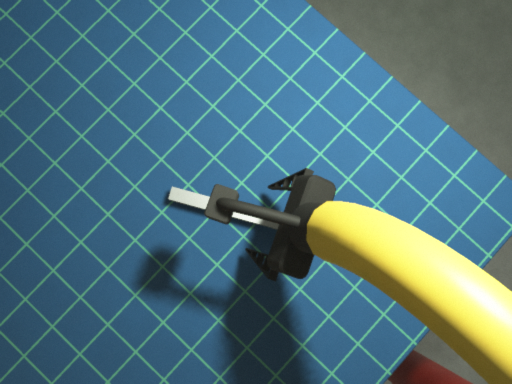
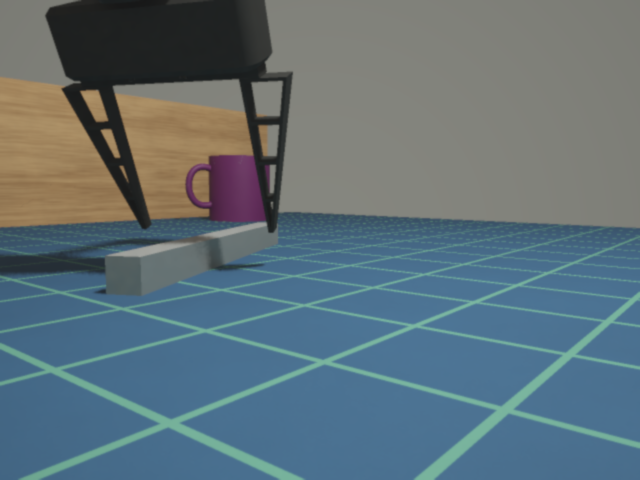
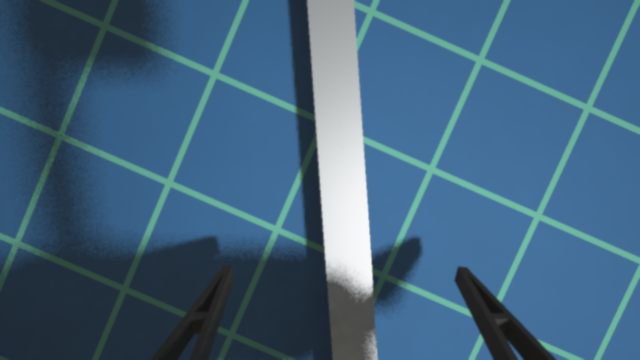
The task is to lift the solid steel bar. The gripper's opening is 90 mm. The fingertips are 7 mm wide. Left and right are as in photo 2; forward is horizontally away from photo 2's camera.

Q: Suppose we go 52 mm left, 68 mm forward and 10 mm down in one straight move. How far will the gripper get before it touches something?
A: About 45 mm
